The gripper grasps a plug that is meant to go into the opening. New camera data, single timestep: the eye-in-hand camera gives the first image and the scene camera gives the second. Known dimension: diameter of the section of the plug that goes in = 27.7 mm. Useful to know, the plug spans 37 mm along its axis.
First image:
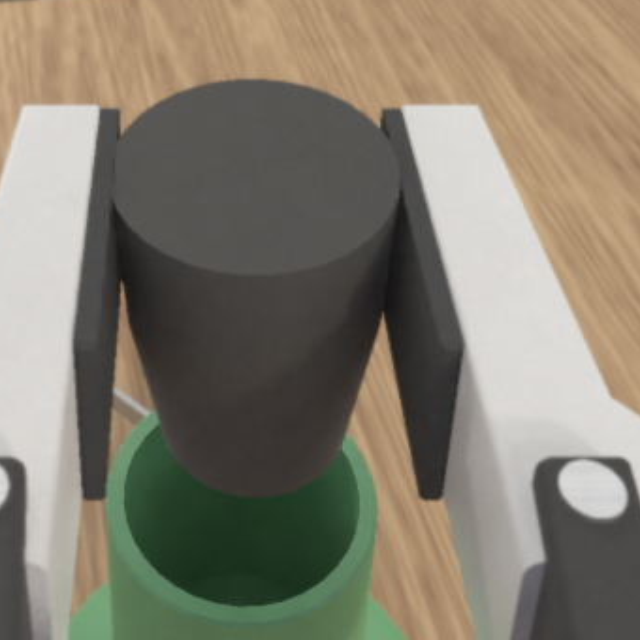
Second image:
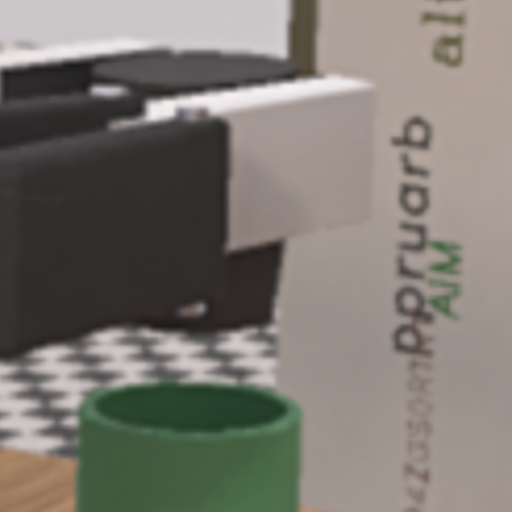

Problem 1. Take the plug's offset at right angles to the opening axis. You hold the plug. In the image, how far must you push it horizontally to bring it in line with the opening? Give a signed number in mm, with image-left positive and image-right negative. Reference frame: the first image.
+1.1 mm
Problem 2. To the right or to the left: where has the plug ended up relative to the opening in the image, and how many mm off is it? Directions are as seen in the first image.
To the right, 1.1 mm
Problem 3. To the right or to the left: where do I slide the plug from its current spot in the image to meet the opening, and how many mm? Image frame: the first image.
To the left, 1.1 mm
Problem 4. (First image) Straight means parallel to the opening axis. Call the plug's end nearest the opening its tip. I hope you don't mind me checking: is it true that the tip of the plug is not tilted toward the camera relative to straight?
Yes
